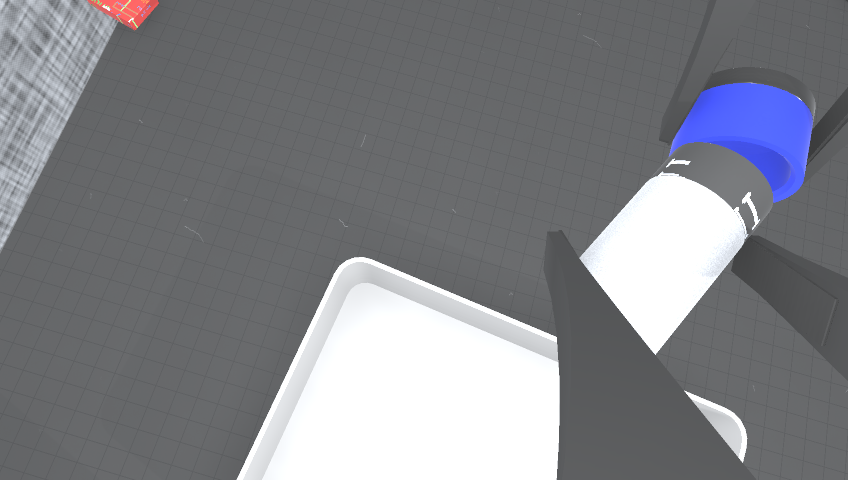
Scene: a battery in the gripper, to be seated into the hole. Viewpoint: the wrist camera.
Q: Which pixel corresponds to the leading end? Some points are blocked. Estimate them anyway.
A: [719, 182]

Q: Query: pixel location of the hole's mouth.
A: [731, 173]

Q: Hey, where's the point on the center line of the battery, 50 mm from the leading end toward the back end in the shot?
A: [622, 297]

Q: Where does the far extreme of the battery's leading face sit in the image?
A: [711, 211]

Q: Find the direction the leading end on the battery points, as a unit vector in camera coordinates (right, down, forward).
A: [0.68, -0.69, 0.23]

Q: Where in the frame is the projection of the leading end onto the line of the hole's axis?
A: [722, 213]

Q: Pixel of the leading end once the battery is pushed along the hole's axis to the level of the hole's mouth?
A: [728, 140]

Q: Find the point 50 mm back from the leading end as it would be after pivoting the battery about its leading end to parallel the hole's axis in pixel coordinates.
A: [686, 329]

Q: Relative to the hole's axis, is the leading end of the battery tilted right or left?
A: Right

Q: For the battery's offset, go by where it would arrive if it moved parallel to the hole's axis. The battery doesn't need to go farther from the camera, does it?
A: Yes, it does.

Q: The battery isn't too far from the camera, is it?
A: No, it isn't.

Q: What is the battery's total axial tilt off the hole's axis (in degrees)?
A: 21.9°
